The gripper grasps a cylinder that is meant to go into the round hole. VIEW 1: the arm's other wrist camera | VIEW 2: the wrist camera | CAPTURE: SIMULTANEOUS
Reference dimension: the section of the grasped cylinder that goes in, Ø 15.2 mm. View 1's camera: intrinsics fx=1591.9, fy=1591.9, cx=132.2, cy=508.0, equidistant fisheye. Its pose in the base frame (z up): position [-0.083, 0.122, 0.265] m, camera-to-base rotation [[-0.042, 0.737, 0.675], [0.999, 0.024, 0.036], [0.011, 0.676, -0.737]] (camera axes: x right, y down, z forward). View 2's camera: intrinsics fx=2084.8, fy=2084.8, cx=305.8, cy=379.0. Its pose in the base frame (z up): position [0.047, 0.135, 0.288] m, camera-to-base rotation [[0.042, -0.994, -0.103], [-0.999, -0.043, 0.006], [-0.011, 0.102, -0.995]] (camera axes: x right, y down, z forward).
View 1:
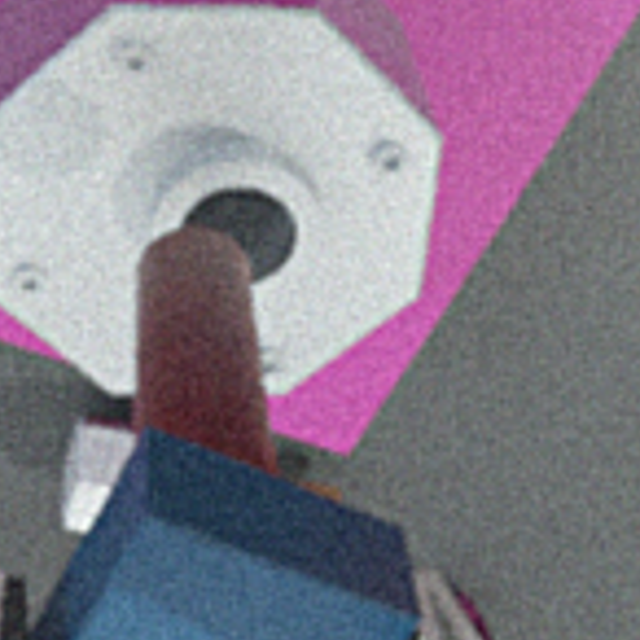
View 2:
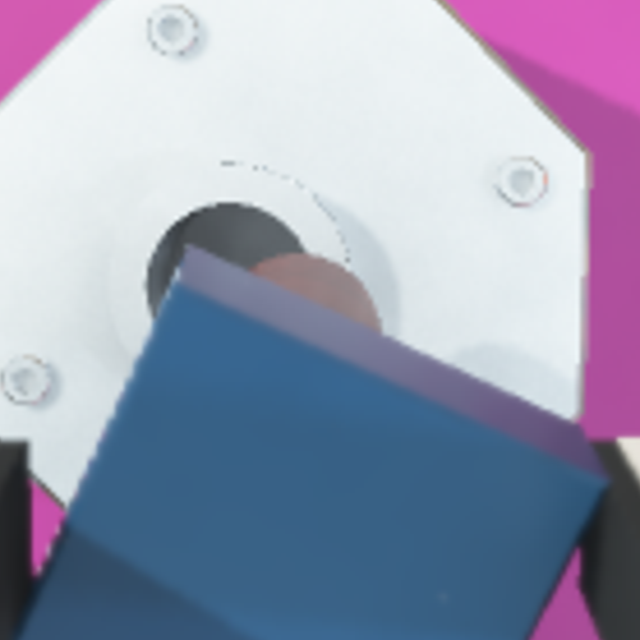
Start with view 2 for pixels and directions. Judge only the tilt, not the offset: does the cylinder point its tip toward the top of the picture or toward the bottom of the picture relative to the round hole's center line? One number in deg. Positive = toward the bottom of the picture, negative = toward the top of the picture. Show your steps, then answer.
Tip at (298, 334)
50 mm back along its center line: (295, 475)
If it were straight, that would be at (287, 393)
The difference has a component of 82.1 px toward the bottom of the picture
At about 14.45 px/mm, that's 82.1 / 14.45 = 5.7 mm
Its rear end leans asin(5.7 / 50) = 7° that way, so its tip points toward the top of the picture
Final answer: -7
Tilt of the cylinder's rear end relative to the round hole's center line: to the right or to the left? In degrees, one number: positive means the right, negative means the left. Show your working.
Tip at (298, 334)
50 mm back along its center line: (295, 475)
If it were straight, that would be at (287, 393)
The difference has a component of 7.8 px to the right
At about 14.57 px/mm, that's 7.8 / 14.57 = 0.5 mm
Its rear end leans asin(0.5 / 50) = 1° that way, so its tip points to the left
Final answer: 1
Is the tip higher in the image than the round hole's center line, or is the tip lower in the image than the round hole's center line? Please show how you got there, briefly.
Tip at (298, 334), round hole at (229, 287)
Gap along the axis ≈ 15.2 mm
Pushed straight in, it lands at (300, 322)
Its miss has a component of 35.3 px toward the bottom of the picture
Scale that way ≈ 10.04 px/mm
Offset = 35.3 / 10.04 = 3.5 mm
Final answer: Lower
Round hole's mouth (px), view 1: (238, 237)
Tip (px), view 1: (192, 278)
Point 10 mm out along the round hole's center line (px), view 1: (242, 278)
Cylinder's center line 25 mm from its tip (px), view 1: (199, 379)
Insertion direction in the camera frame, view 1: [-0.01, -0.68, 0.74]
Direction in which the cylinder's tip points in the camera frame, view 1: [0.00, -0.59, 0.81]
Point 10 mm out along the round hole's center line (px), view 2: (224, 293)
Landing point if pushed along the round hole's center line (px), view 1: (187, 216)
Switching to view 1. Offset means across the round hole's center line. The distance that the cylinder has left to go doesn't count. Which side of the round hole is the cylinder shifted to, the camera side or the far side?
The camera side, 4.3 mm.
